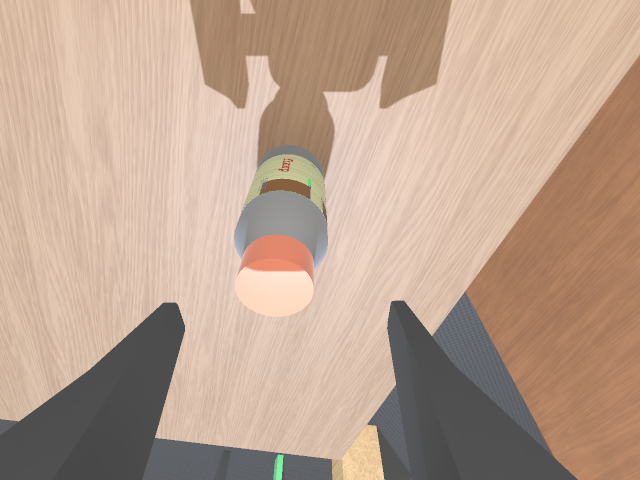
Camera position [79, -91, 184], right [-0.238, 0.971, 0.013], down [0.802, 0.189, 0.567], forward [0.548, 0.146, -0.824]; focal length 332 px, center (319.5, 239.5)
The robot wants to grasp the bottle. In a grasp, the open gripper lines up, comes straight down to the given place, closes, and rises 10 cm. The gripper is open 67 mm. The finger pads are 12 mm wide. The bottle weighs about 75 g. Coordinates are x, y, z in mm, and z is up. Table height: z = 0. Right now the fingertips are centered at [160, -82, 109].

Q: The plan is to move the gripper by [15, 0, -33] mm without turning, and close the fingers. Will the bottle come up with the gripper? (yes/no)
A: yes

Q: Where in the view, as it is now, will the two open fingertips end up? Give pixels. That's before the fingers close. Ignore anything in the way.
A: [207, 279] and [363, 278]

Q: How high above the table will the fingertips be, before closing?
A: 76 mm
